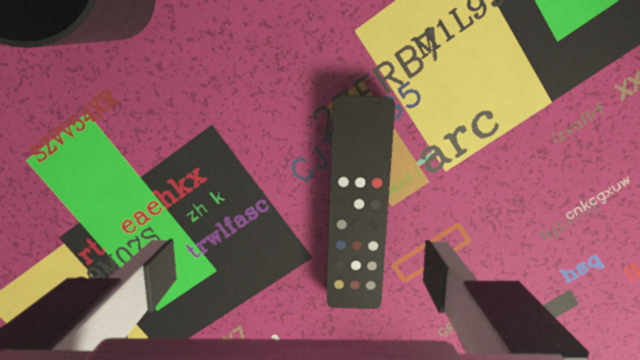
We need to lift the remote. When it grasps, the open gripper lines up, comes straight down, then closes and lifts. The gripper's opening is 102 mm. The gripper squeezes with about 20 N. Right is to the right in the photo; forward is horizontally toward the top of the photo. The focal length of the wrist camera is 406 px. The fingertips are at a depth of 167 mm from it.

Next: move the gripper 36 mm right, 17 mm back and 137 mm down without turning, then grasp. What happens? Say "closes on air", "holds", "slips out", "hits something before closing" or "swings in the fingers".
holds

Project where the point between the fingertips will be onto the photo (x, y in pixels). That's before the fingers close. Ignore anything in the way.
(358, 204)

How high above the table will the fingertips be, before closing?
7 mm

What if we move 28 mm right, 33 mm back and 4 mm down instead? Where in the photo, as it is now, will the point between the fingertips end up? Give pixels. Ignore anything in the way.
(365, 326)

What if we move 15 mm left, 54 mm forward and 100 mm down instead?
(283, 111)

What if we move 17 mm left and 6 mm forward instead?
(257, 245)

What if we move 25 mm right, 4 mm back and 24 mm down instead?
(355, 246)

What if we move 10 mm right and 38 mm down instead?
(324, 228)

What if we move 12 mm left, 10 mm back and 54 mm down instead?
(283, 235)

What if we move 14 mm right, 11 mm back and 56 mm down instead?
(331, 235)
